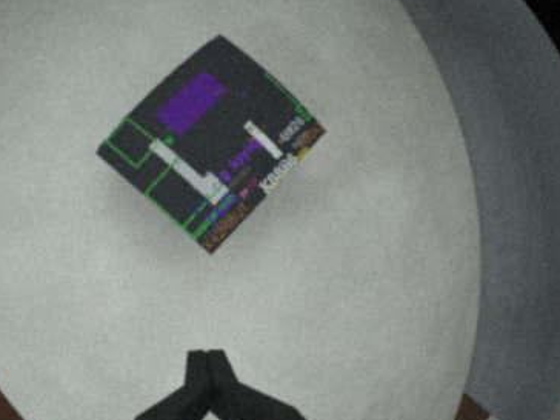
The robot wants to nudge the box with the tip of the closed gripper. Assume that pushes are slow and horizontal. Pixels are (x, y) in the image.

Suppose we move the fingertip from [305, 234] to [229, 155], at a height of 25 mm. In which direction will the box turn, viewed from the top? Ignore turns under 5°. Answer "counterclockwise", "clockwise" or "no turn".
no turn
